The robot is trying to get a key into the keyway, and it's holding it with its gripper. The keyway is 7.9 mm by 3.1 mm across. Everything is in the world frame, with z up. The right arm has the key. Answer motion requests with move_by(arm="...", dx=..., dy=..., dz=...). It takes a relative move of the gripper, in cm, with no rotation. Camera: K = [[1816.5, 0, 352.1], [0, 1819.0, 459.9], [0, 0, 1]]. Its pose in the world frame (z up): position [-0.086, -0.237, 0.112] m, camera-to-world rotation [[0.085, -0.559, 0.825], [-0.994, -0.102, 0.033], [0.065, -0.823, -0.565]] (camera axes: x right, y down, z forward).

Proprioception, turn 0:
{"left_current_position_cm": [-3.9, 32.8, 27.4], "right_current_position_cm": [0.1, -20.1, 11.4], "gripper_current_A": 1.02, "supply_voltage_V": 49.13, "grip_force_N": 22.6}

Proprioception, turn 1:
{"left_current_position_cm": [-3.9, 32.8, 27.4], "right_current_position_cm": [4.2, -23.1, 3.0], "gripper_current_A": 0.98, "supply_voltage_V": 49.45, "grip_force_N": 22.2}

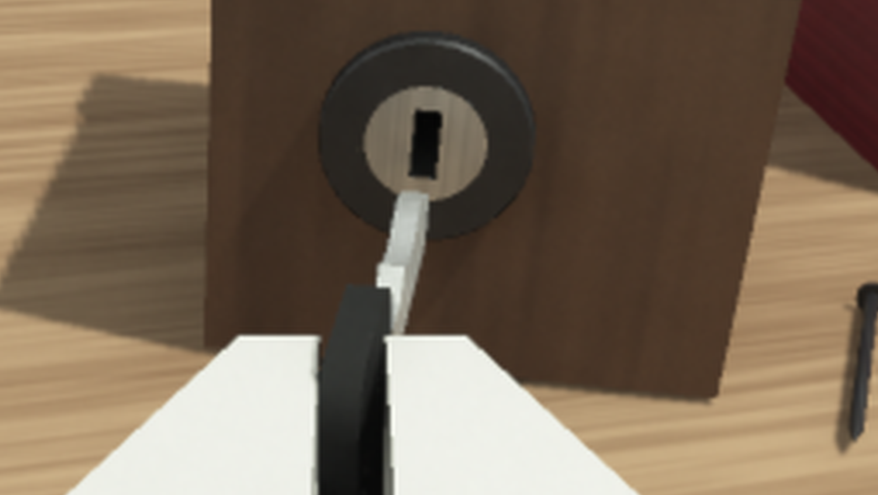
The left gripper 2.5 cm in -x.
move_by(arm="left", dx=-2.5, dy=0.0, dz=0.0)

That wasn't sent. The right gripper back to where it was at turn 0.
move_by(arm="right", dx=-4.1, dy=3.0, dz=8.4)

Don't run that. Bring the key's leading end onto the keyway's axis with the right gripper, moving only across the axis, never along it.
move_by(arm="right", dx=0.0, dy=0.0, dz=-0.1)
